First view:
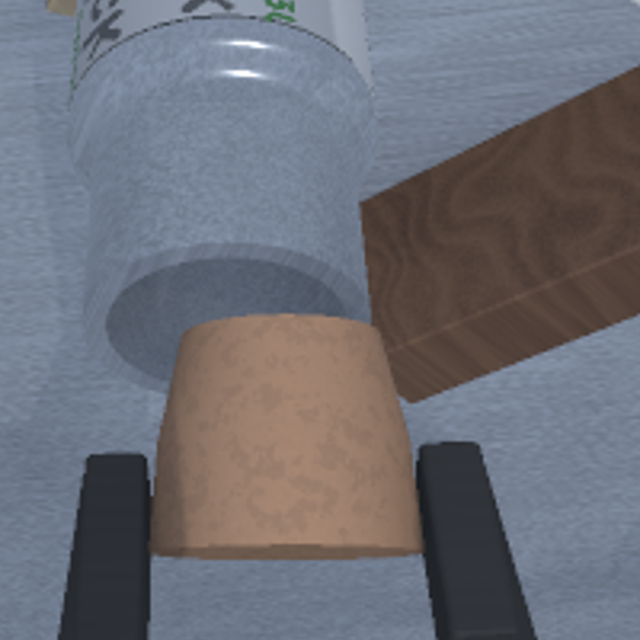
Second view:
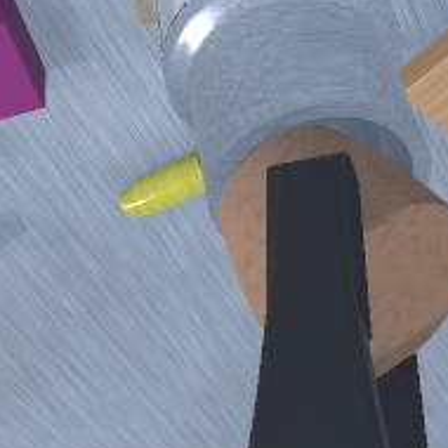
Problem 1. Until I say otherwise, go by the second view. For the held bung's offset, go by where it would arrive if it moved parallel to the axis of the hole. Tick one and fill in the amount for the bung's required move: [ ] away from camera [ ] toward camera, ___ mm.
Away from camera, 5.7 mm

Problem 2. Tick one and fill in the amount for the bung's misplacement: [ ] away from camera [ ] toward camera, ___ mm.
Toward camera, 5.7 mm

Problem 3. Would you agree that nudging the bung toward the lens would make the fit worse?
Yes

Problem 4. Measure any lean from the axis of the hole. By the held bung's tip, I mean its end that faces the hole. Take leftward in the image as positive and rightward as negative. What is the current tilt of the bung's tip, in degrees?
20°

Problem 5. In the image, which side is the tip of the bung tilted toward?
Left

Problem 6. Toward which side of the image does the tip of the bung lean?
Left

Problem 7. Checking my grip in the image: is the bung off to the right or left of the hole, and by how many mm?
Left, 4.7 mm

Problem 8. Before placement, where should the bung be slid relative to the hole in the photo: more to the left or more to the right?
It should be slid more to the right.

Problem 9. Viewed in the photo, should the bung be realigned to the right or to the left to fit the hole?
Right
